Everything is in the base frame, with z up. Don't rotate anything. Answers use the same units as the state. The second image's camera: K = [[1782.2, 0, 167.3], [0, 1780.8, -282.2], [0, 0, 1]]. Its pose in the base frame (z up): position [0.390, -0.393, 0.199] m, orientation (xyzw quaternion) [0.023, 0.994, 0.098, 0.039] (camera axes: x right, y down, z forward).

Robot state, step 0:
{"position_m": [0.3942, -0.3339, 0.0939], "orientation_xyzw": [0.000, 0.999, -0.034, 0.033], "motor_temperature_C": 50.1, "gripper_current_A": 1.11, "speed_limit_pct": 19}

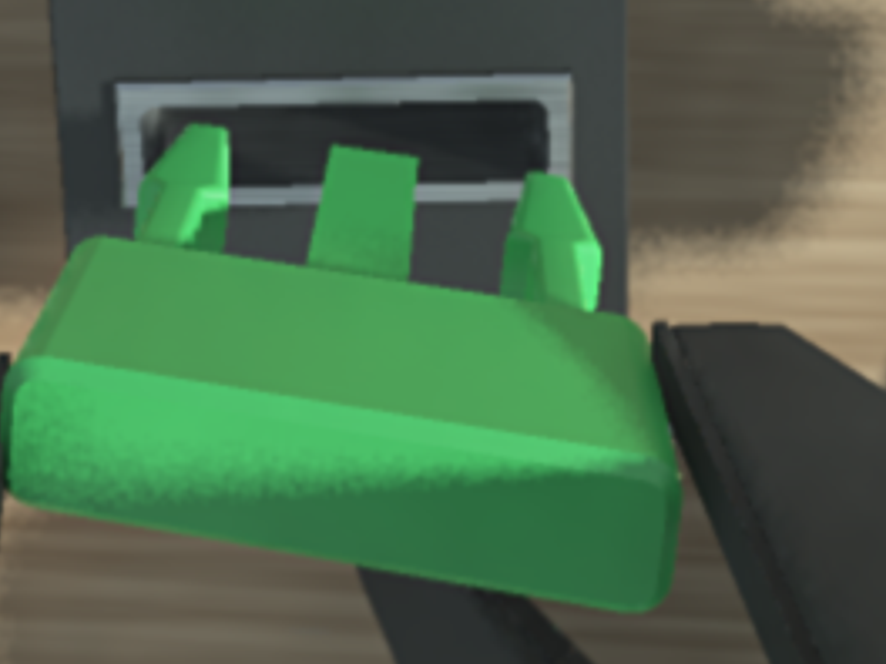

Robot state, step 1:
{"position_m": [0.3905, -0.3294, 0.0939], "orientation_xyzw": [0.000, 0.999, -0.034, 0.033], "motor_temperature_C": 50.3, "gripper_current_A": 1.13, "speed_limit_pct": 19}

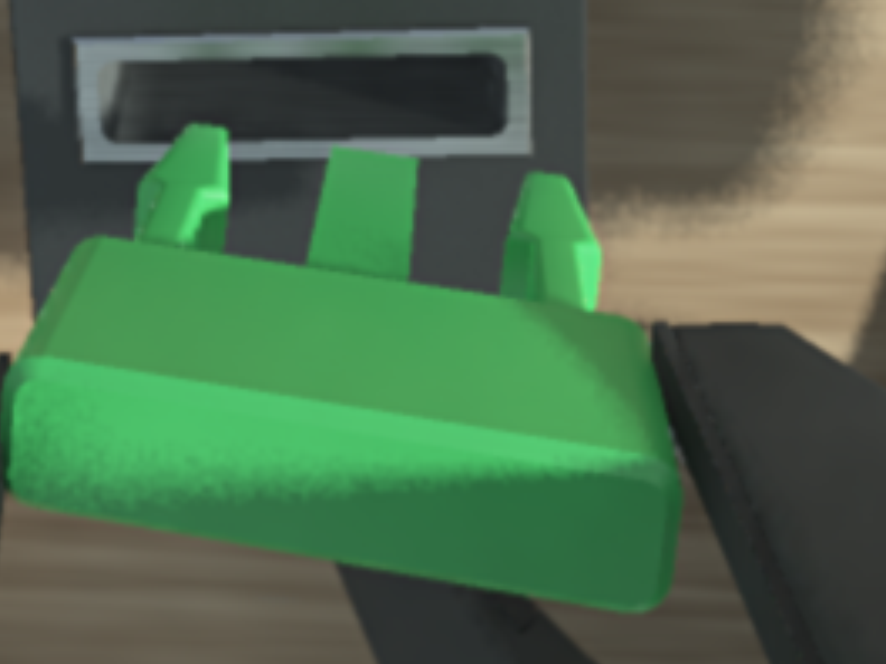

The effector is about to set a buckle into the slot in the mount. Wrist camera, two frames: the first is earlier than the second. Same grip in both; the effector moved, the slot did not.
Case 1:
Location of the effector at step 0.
[0.3942, -0.3339, 0.0939]
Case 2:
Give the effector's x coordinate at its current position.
0.3905
